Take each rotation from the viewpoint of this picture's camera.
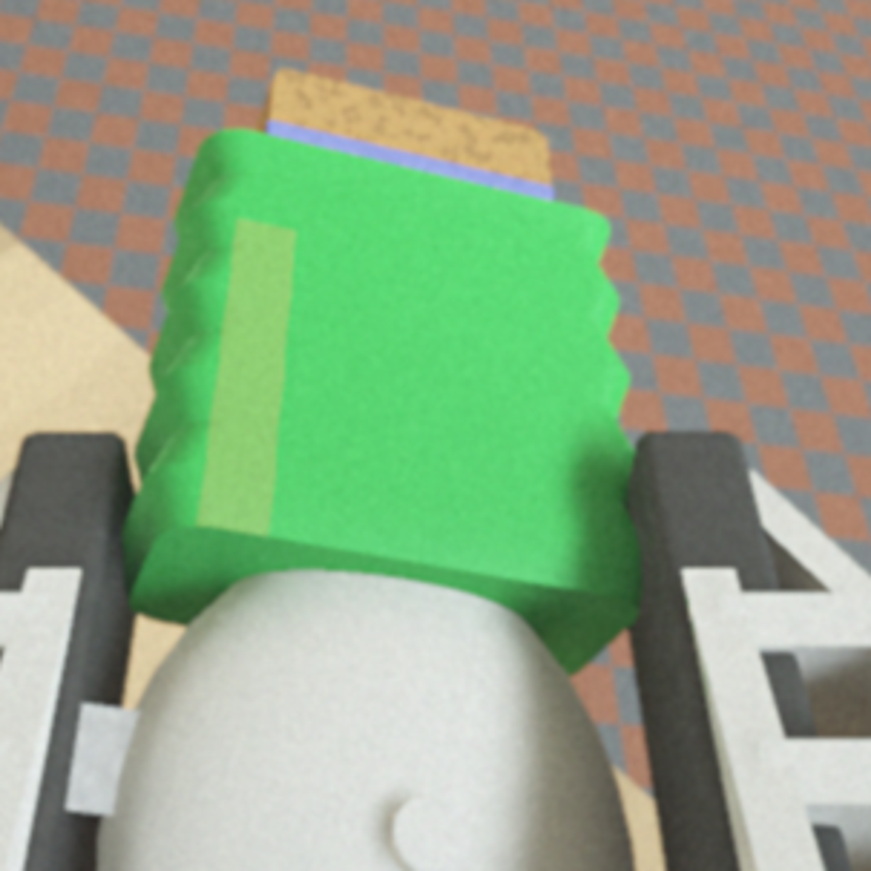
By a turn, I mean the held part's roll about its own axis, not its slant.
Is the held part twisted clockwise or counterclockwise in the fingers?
clockwise
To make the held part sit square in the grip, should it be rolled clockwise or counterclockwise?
counterclockwise
